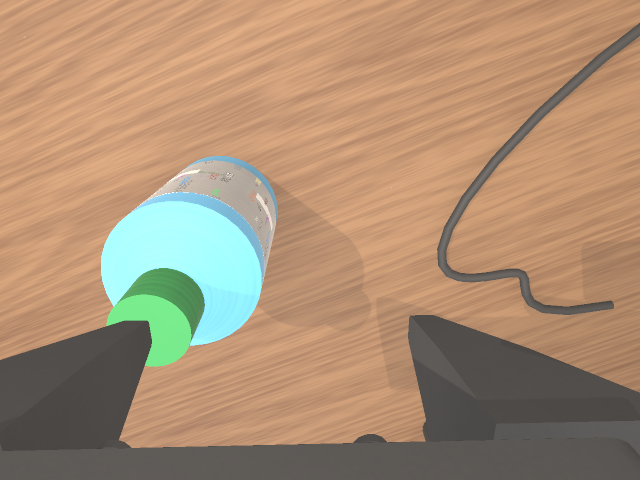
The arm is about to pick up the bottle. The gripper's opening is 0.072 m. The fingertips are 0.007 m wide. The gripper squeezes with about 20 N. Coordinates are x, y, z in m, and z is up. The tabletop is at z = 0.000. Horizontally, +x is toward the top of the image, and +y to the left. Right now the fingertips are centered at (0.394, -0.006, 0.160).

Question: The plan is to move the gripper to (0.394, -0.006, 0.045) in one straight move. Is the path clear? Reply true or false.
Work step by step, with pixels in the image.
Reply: Path of the gripper's tip: (280, 328) to (294, 207)
Height above the table: 0.160 m to 0.045 m
After 0.022 m, a finger hits the bottle at (170, 302).
Answer: false
